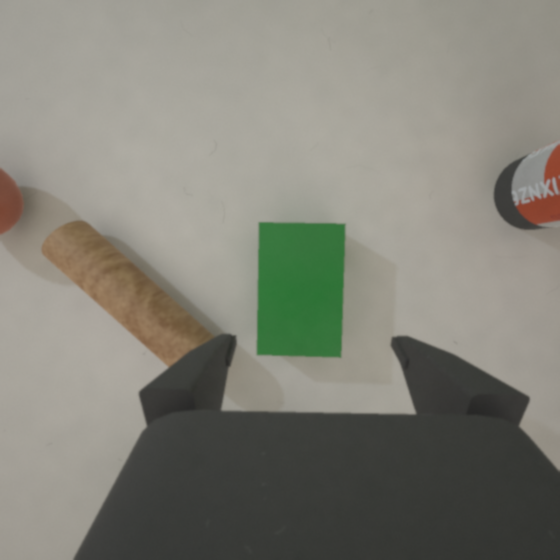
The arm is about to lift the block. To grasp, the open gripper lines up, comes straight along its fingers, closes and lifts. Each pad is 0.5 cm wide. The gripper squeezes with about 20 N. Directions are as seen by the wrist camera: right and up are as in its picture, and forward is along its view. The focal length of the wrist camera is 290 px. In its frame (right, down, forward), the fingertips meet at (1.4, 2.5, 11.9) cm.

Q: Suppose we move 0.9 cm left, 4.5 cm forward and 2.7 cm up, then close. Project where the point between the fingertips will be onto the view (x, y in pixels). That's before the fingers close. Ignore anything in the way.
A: (287, 276)

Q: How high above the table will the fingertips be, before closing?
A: 2.2 cm

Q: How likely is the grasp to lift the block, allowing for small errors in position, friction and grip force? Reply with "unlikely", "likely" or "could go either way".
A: could go either way

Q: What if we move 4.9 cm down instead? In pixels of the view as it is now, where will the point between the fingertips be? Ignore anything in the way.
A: (313, 458)

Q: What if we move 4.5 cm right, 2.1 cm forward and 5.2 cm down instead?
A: (401, 437)
